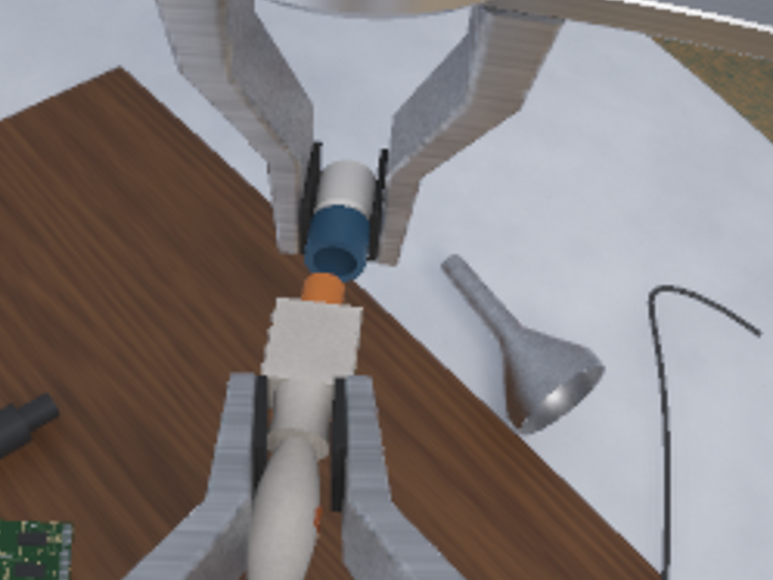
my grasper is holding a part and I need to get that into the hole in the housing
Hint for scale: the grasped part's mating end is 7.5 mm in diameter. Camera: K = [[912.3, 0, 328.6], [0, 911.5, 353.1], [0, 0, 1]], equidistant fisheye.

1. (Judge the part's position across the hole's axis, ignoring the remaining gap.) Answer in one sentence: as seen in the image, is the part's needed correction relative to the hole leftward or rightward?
Its needed correction is rightward.
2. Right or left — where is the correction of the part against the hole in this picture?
Right
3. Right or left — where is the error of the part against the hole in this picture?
Left
